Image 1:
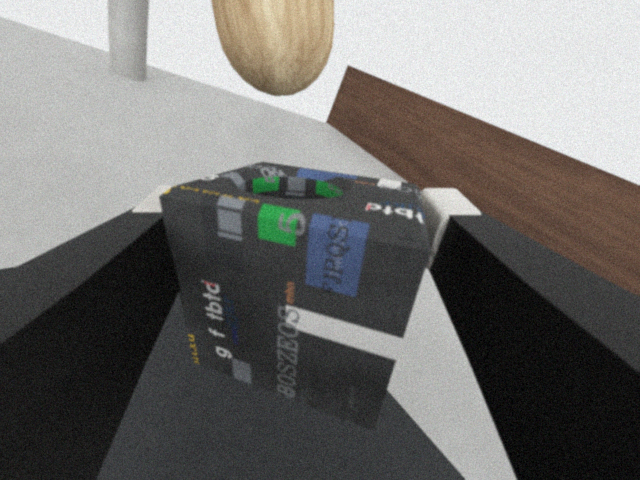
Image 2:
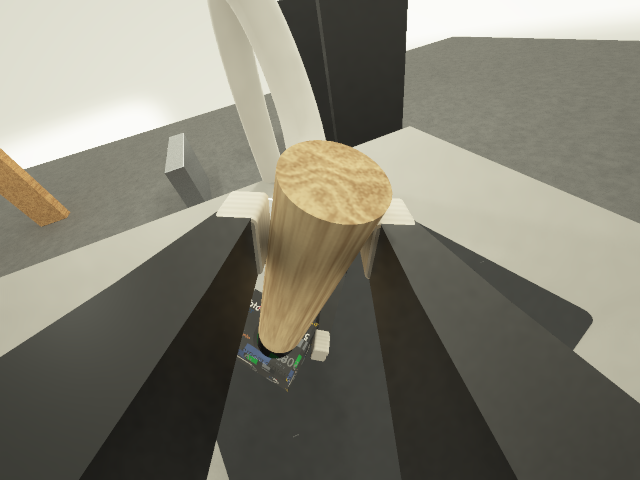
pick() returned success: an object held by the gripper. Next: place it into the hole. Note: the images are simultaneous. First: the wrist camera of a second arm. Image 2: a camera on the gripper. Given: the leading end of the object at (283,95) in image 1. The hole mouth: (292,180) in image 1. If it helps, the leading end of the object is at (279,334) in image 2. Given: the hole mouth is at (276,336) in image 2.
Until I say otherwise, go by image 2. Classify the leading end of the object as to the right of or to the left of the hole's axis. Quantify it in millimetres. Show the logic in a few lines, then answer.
Tip at (279,334), hole at (276,336)
Gap along the axis ≈ 18.1 mm
Pushed straight in, it lands at (280,342)
Its miss has a component of 3.8 px right
Scale that way ≈ 1.61 px/mm
Offset = 3.8 / 1.61 = 2.4 mm
Answer: right, 2.4 mm
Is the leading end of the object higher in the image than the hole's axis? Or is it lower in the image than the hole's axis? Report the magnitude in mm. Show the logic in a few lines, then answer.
Tip at (279,334), hole at (276,336)
Gap along the axis ≈ 18.1 mm
Pushed straight in, it lands at (280,342)
Its miss has a component of 6.3 px toward the bottom of the picture
Scale that way ≈ 1.67 px/mm
Offset = 6.3 / 1.67 = 3.8 mm
Answer: lower, 3.8 mm
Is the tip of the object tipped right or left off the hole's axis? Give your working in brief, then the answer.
Tip at (279,334)
50 mm back along its center line: (291,302)
If it were straight, that would be at (275,299)
The difference has a component of 15.4 px right
At about 2.47 px/mm, that's 15.4 / 2.47 = 6.2 mm
Its rear end leans asin(6.2 / 50) = 7° that way, so its tip points left
Answer: left
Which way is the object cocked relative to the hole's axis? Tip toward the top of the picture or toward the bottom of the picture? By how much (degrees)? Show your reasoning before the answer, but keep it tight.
Tip at (279,334)
50 mm back along its center line: (291,302)
If it were straight, that would be at (275,299)
The difference has a component of 1.5 px toward the bottom of the picture
At about 2.34 px/mm, that's 1.5 / 2.34 = 0.6 mm
Its rear end leans asin(0.6 / 50) = 1° that way, so its tip points toward the top of the picture
Answer: up, 1°
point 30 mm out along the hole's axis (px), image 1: (297,24)
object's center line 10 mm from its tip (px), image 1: (277,39)
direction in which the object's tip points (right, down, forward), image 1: [0.04, 0.89, 0.45]
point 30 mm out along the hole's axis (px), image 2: (274,320)
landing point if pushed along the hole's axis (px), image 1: (282,176)
